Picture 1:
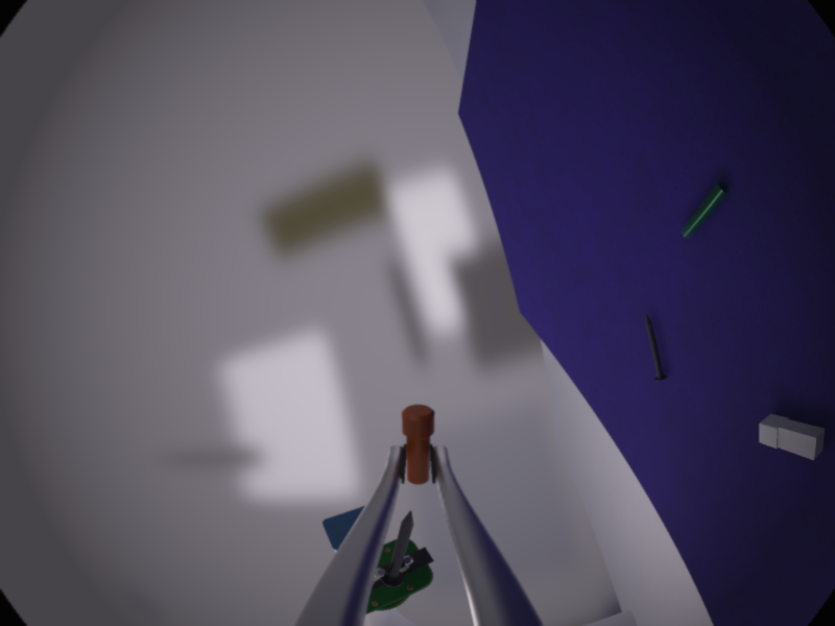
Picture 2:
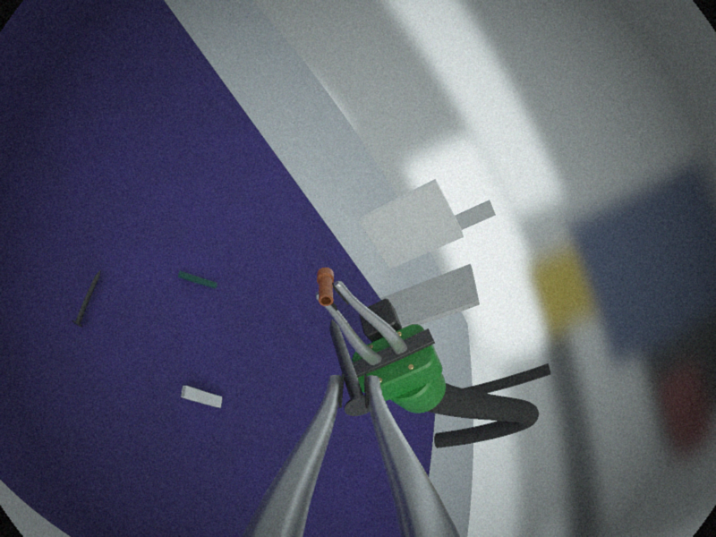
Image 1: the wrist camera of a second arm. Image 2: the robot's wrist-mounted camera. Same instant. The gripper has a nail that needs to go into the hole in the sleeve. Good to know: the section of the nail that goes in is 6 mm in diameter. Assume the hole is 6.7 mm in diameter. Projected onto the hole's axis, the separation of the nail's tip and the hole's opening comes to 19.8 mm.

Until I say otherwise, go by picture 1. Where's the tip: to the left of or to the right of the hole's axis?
Left
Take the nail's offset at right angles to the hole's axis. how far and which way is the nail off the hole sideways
3.2 mm left
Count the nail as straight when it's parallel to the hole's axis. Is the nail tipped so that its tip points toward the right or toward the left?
Its tip points toward the right.
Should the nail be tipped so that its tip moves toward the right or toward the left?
Its tip should move toward the left.
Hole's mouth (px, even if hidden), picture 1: [418, 478]
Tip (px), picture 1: [410, 511]
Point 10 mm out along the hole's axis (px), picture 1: [418, 495]
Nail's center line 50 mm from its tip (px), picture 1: [395, 566]
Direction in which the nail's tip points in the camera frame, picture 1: [0.18, -0.97, -0.18]
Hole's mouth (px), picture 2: [325, 300]
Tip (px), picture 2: [331, 320]
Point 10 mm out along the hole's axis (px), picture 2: [326, 310]
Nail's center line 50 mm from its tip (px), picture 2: [352, 383]
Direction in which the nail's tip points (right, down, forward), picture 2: [-0.26, -0.41, 0.88]
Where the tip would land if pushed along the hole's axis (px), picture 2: [330, 299]
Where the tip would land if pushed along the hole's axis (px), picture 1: [410, 479]
